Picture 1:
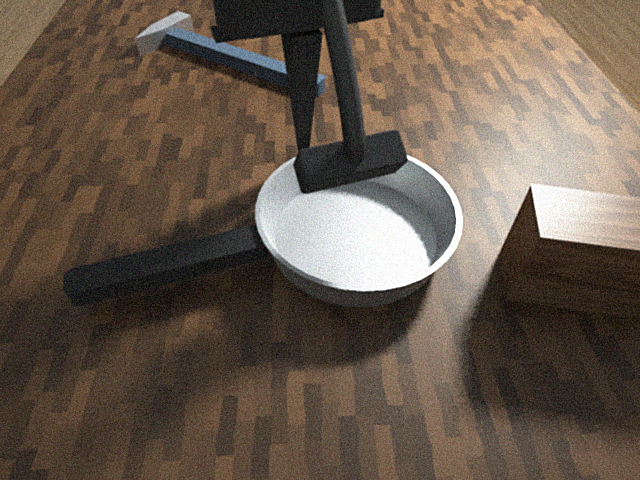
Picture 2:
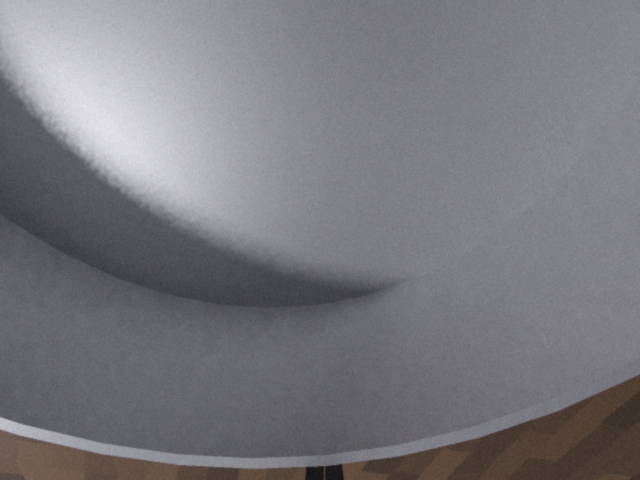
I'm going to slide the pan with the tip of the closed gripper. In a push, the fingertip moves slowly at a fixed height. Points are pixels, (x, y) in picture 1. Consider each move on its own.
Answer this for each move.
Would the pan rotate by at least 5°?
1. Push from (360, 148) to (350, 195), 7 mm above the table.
No
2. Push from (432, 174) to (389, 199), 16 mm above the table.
No
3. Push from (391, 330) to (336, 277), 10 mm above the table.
Yes
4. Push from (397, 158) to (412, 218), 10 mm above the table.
Yes
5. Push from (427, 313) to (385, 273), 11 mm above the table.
No
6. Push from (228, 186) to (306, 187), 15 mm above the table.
Yes
